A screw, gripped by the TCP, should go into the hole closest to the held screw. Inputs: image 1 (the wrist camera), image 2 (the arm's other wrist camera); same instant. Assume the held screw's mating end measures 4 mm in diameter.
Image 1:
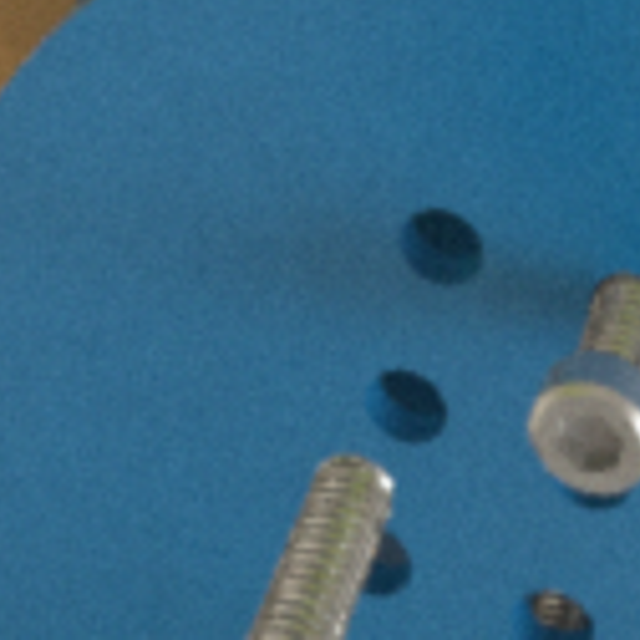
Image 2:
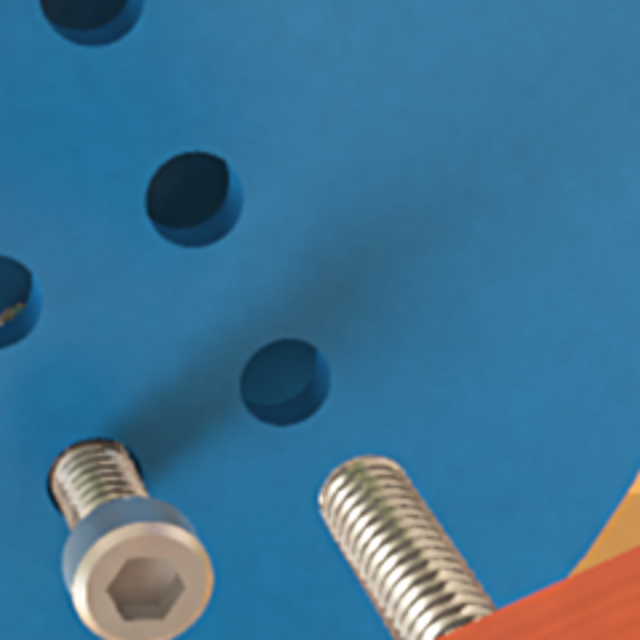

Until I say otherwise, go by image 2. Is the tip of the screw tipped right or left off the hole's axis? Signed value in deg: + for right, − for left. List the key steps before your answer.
Tip at (363, 494)
10 mm back along its center line: (434, 607)
If it were straight, that would be at (438, 603)
The difference has a component of 3.8 px left
At about 25.03 px/mm, that's 3.8 / 25.03 = 0.2 mm
Its tail end leans asin(0.2 / 10) = 1° that way, so its tip points right
So: 1
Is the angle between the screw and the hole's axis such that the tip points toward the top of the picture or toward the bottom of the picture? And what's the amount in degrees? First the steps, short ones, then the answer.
Tip at (363, 494)
10 mm back along its center line: (434, 607)
If it were straight, that would be at (438, 603)
The difference has a component of 3.2 px toward the bottom of the picture
At about 22.43 px/mm, that's 3.2 / 22.43 = 0.1 mm
Its tail end leans asin(0.1 / 10) = 1° that way, so its tip points toward the top of the picture
So: 1° up
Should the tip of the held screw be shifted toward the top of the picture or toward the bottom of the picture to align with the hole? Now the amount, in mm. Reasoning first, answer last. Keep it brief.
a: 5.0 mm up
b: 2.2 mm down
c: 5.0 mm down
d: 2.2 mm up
Tip at (363, 494), hole at (285, 383)
Gap along the axis ≈ 17.2 mm
Pushed straight in, it lands at (259, 344)
Its miss has a component of 42.5 px toward the top of the picture
Scale that way ≈ 19.12 px/mm
Offset = 42.5 / 19.12 = 2.2 mm
So: b
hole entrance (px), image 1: (441, 247)
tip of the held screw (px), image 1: (354, 486)
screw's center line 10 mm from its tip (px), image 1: (301, 622)
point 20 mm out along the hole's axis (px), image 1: (342, 478)
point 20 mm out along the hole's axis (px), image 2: (411, 565)
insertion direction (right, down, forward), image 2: [-0.38, -0.49, 0.78]
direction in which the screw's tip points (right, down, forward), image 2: [-0.37, -0.51, 0.78]
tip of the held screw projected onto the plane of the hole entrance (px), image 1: (438, 287)
